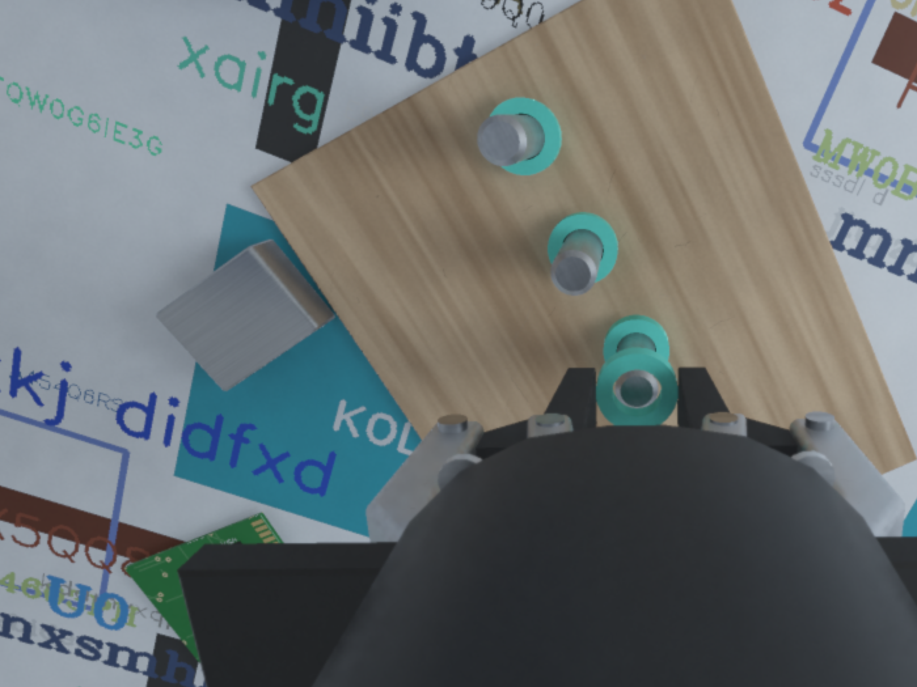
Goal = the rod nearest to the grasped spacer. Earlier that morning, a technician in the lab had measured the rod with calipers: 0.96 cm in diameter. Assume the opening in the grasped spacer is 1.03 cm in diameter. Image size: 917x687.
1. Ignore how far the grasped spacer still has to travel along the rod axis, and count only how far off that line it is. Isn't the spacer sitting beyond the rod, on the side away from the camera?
No
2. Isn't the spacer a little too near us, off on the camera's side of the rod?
Yes
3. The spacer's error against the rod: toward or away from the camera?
Toward
